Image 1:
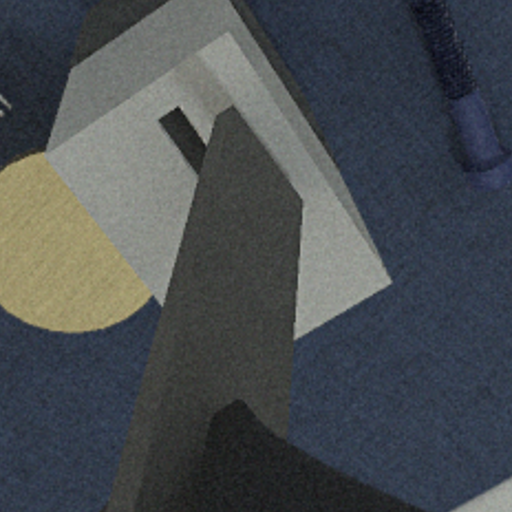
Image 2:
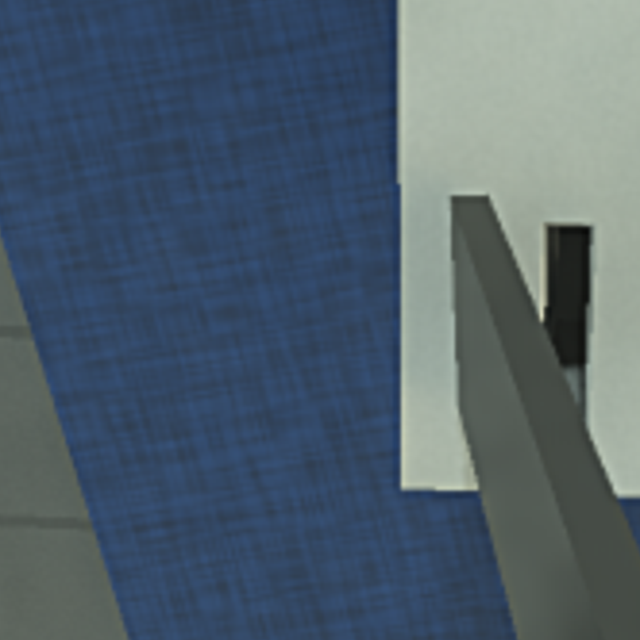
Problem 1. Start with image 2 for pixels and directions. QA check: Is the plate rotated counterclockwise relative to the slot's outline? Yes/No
Yes

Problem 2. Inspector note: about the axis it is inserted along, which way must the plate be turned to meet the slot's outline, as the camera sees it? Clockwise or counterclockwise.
clockwise

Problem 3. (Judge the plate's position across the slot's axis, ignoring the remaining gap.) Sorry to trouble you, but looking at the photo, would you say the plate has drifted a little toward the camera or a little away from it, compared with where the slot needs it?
toward

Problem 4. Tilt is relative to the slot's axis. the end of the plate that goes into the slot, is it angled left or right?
left

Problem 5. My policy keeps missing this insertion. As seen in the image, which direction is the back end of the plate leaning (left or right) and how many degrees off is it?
Right, 10 degrees

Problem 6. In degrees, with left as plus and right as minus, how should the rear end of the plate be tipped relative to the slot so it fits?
+10°

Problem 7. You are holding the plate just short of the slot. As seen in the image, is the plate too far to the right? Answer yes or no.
No

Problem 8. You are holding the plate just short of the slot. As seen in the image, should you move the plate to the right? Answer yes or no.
Yes

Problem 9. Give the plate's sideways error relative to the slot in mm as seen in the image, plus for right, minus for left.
-9 mm
